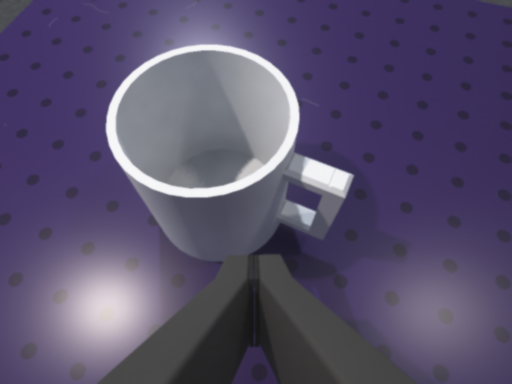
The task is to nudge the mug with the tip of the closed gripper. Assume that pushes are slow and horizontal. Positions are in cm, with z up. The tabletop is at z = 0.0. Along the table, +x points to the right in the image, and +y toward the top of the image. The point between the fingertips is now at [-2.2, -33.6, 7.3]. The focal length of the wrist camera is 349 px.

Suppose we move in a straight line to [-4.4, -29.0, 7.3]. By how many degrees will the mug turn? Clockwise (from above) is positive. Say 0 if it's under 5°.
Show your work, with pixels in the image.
The push goes from [253, 285] to [201, 177].
In the image, it goes mostly up.
The center of mass is at [225, 175]. Projected to the push's height, it's at [219, 136].
The push's line passes left of the center of mass.
Pushing up, left of the center of mass, turns it clockwise.
Answer: 18

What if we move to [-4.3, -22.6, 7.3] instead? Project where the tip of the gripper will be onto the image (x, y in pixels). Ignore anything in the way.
[213, 67]

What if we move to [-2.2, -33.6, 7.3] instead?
[253, 286]

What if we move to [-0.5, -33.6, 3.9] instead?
[290, 301]

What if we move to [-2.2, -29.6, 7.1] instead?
[254, 191]
